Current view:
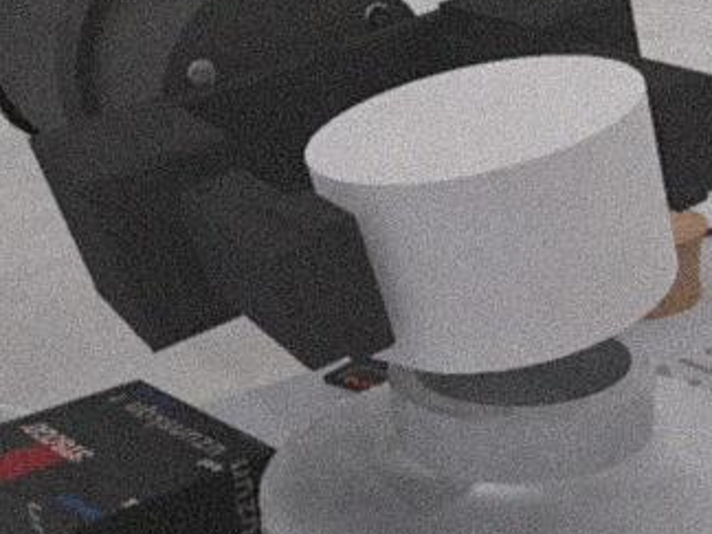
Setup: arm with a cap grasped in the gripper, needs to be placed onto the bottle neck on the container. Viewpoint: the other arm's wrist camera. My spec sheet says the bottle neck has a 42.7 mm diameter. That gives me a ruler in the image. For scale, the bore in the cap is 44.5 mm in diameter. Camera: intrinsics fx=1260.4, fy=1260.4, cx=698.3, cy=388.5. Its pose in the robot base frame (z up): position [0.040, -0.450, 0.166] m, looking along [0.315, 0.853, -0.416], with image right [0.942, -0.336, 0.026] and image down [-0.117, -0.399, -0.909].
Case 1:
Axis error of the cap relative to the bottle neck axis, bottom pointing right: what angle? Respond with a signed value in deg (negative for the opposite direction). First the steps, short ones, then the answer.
Bottom at [522, 290]
20 mm back along its center line: [490, 168]
If it were straight, that would be at [517, 161]
The difference has a component of 27.5 px left
At about 6.98 px/mm, that's 27.5 / 6.98 = 3.9 mm
Its back end leans asin(3.9 / 20) = 11° that way, so its bottom points right
Answer: 11
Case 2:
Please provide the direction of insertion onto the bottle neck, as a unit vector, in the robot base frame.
[0.00, 0.00, -1.00]
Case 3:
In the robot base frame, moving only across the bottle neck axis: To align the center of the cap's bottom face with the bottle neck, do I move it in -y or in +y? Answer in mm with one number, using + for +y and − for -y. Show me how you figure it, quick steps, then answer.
Move right ≈ -0.2 mm, along [0.98, -0.20, 0.00]
Move away from the camera ≈ 5.1 mm, along [0.20, 0.98, 0.00]
y: -0.2 × -0.2 + 5.1 × 0.98 = 5.0 mm
Answer: 5.0
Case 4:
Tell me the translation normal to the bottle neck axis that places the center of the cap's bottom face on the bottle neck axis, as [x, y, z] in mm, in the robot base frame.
[0.8, 5.1, 0.0]
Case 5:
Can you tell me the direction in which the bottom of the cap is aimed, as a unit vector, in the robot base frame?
[0.21, 0.06, -0.98]
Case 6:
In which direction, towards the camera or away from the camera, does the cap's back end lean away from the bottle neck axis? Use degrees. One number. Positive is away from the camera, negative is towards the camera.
-6
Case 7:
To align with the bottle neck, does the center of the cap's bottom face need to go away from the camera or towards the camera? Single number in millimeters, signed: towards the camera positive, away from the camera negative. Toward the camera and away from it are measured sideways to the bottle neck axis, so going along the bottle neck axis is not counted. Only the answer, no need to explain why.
-5.1
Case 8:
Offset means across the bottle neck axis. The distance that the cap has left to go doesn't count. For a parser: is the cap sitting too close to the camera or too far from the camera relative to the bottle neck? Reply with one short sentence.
It is too close to the camera.
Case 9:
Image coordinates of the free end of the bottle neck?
[523, 360]
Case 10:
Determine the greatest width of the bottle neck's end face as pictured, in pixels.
258 px
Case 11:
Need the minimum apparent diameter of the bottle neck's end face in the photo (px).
101 px
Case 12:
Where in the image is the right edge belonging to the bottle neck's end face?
[650, 356]
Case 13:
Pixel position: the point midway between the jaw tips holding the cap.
[531, 213]
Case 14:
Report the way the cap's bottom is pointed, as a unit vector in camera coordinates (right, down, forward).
[0.16, 0.84, 0.52]
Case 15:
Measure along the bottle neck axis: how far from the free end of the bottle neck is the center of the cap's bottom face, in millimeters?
13.8 mm
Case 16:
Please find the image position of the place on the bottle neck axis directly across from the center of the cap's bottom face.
[520, 278]
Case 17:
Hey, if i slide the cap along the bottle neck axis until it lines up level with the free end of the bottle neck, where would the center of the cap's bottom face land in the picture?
[525, 373]
